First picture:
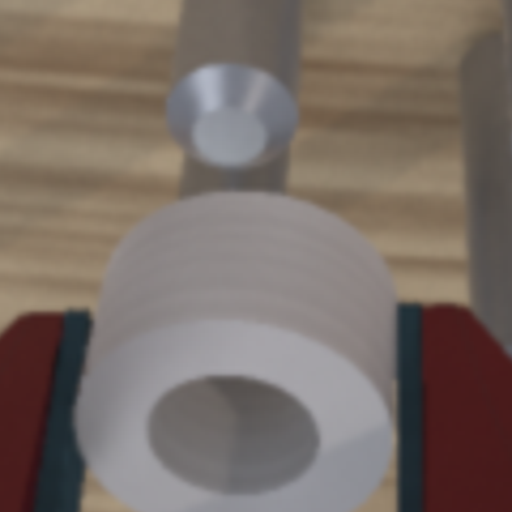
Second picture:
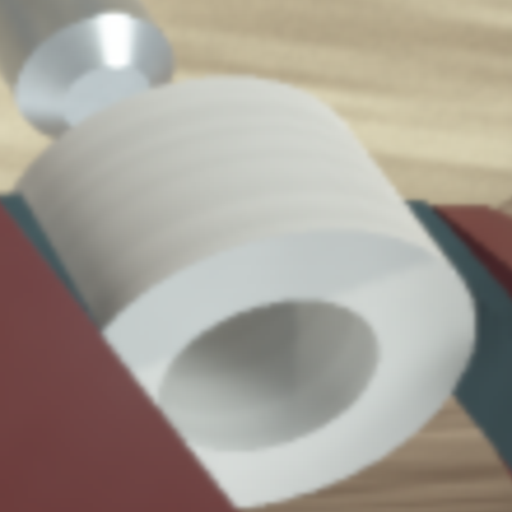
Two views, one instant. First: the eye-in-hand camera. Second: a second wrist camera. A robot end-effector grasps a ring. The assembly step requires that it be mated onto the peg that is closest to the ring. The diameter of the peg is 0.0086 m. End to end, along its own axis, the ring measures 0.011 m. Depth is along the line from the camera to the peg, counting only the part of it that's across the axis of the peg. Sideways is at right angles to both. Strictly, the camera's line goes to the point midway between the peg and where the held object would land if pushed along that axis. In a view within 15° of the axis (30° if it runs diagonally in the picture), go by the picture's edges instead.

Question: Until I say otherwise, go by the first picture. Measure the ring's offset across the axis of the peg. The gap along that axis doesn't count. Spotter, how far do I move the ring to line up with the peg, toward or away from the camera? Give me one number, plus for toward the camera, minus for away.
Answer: +1.9 mm
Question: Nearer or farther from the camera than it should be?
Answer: farther
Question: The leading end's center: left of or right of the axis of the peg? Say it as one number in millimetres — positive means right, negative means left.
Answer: 2.2
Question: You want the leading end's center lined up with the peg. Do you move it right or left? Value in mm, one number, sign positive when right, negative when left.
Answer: -2.2
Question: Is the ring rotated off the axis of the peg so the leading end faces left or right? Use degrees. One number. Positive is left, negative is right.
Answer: -2
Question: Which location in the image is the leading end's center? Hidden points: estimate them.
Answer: [250, 302]
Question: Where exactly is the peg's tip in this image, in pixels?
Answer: [229, 136]
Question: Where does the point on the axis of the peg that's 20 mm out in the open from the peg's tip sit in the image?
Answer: [206, 352]
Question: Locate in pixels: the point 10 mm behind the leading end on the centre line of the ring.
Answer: [235, 419]
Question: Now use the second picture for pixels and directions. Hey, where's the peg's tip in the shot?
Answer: [106, 99]
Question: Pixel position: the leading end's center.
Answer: [171, 216]
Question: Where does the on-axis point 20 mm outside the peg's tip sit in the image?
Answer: [247, 339]
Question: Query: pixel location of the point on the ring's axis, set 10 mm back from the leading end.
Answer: [254, 356]
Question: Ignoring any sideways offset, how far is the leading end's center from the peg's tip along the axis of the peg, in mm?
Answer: 13.4 mm
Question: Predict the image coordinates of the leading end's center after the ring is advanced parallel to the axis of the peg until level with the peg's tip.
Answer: [82, 65]
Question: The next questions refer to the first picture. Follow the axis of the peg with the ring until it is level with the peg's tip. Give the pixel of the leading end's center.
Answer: [262, 162]
